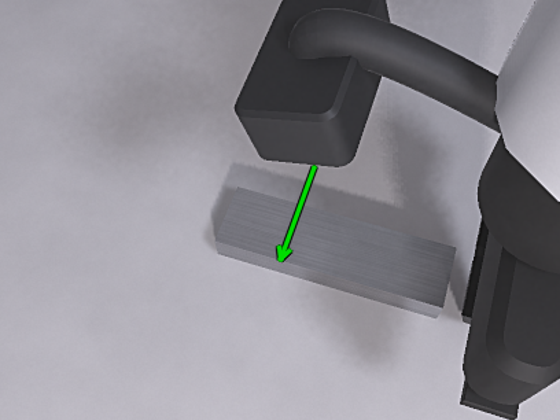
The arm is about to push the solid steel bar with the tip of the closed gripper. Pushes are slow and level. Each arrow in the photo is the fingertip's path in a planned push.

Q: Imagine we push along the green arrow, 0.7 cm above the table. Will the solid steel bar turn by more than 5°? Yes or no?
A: Yes
